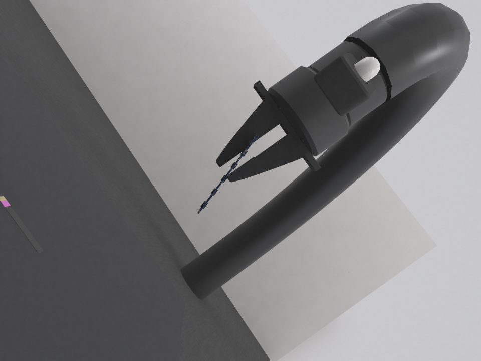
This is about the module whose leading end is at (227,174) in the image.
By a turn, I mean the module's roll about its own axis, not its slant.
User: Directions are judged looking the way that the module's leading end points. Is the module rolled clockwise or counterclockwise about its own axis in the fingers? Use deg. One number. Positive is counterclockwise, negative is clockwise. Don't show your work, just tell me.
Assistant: -17

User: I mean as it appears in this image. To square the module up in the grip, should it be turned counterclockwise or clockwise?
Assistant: clockwise
